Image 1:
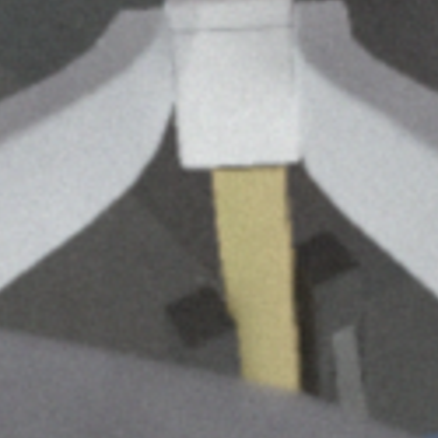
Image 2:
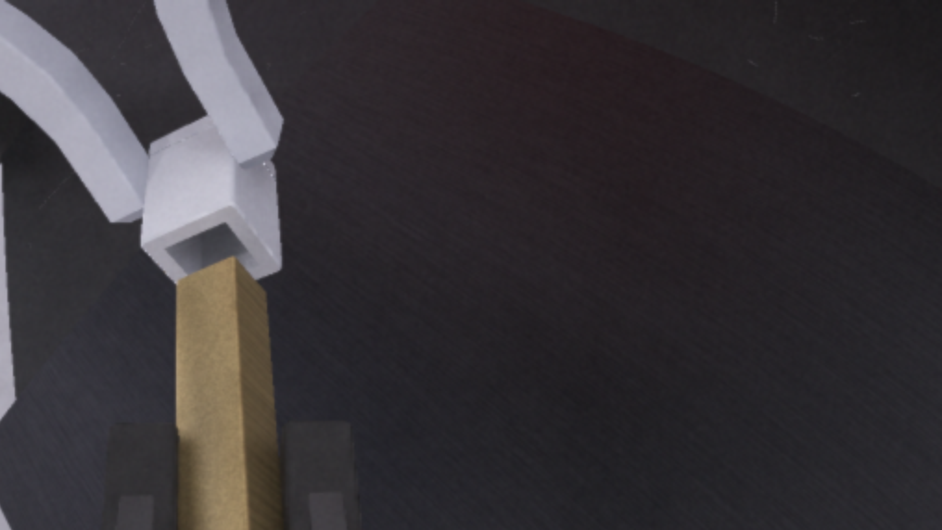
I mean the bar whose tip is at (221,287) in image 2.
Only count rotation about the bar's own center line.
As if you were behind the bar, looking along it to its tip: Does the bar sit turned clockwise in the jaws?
No
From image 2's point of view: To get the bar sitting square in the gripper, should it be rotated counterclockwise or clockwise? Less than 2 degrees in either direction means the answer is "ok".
Clockwise
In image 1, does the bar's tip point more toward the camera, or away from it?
Toward
